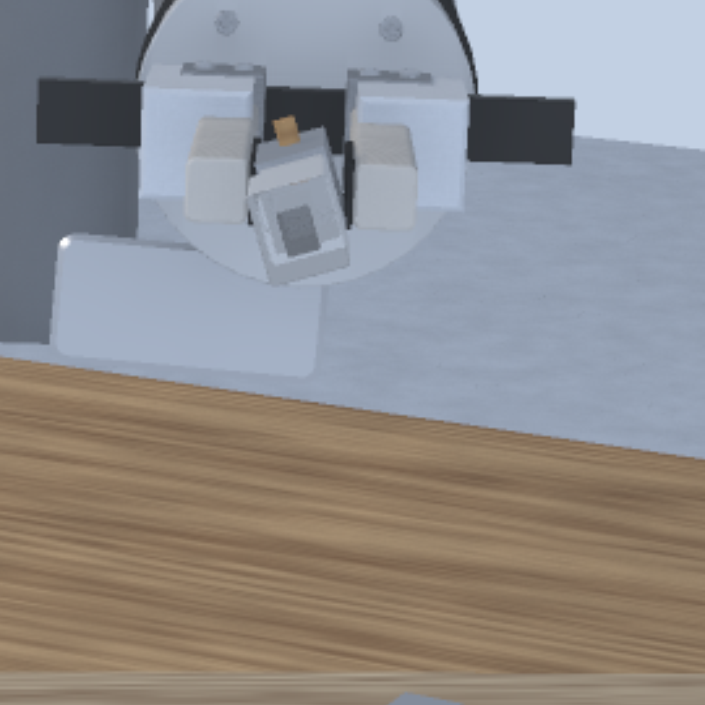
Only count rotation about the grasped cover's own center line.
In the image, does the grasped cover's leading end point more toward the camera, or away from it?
toward
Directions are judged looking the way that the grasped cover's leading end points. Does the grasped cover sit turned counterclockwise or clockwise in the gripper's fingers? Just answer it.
clockwise
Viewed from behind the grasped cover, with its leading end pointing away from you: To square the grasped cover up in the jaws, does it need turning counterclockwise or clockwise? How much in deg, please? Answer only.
counterclockwise, 18°
